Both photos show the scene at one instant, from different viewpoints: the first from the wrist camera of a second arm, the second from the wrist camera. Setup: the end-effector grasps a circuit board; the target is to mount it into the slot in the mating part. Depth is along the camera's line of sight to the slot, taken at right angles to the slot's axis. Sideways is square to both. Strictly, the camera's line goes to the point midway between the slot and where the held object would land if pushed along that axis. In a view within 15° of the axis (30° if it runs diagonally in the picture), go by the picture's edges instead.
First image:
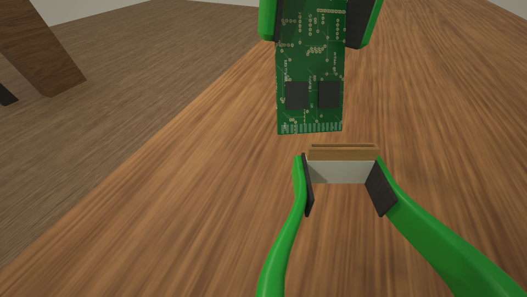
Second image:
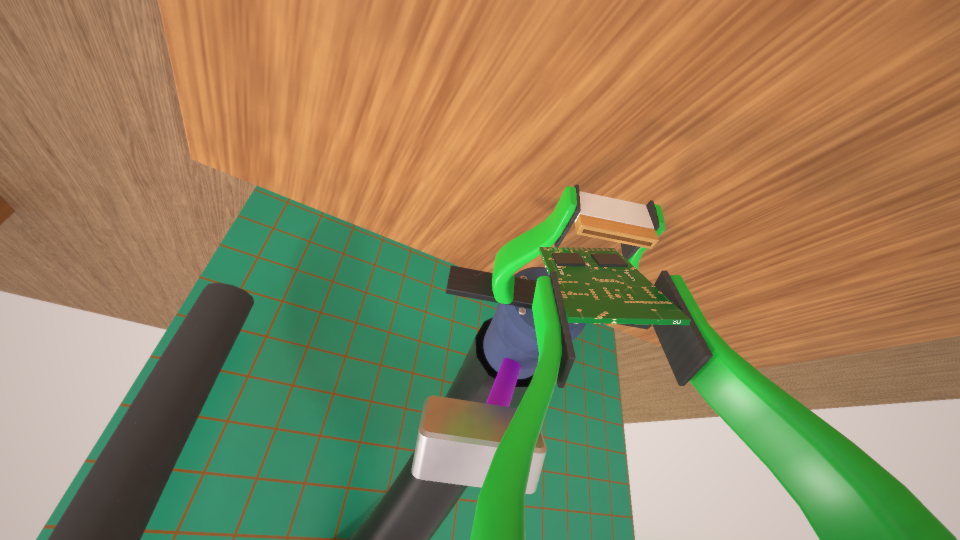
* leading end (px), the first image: (310, 132)
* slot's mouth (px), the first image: (343, 145)
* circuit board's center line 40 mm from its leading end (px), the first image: (310, 30)
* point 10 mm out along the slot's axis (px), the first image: (349, 127)
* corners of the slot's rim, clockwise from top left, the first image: (311, 144), (373, 144), (376, 146), (312, 146)
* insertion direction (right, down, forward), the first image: [0.00, 0.79, 0.61]
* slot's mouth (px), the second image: (617, 237)
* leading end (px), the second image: (576, 249)
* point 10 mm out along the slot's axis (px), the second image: (622, 255)
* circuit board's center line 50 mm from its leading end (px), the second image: (620, 310)
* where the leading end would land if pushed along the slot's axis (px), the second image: (574, 234)
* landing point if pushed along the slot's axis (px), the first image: (307, 148)
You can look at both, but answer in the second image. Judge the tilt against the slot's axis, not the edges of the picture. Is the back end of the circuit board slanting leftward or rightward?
It slants rightward.
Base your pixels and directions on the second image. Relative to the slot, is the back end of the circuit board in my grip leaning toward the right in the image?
Yes
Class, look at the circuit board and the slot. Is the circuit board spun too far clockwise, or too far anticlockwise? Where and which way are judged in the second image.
anticlockwise
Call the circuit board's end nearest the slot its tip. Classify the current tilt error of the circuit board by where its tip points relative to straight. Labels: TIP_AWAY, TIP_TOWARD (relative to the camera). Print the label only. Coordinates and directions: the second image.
TIP_AWAY
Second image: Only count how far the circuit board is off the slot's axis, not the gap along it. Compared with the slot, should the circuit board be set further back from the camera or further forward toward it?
Further back
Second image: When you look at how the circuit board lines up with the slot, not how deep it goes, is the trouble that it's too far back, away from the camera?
No
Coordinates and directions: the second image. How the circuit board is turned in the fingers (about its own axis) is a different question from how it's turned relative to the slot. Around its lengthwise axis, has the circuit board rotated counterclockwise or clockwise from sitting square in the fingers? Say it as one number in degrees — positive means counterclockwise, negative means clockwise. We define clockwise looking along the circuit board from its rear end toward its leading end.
-0.6
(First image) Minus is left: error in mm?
-15 mm
